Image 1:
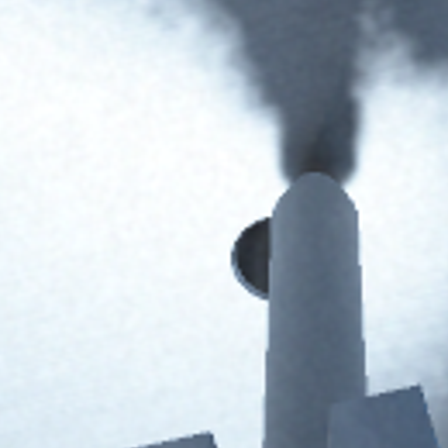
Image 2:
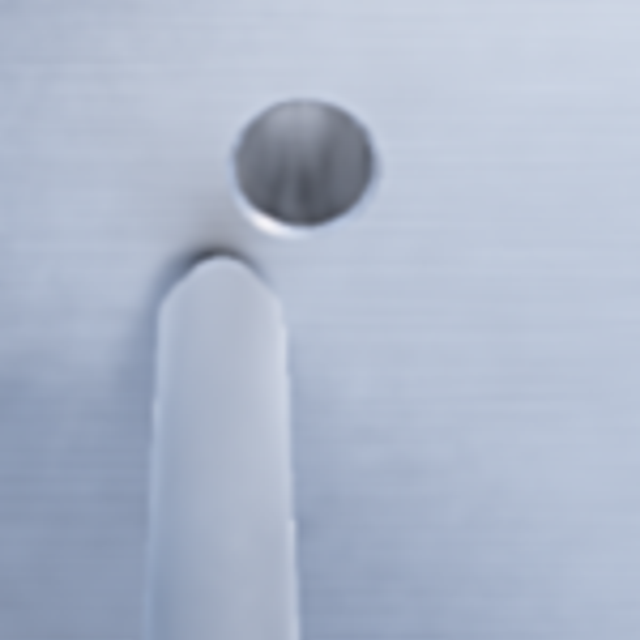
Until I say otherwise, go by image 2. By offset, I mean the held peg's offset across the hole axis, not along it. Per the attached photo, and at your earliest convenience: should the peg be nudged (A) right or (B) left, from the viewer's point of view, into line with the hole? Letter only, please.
A
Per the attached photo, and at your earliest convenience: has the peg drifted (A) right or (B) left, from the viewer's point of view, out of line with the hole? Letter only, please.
B
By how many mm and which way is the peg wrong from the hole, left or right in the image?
5.7 mm left
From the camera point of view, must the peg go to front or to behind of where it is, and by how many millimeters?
To front, 7.5 mm
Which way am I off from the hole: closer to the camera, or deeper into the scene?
Deeper into the scene.
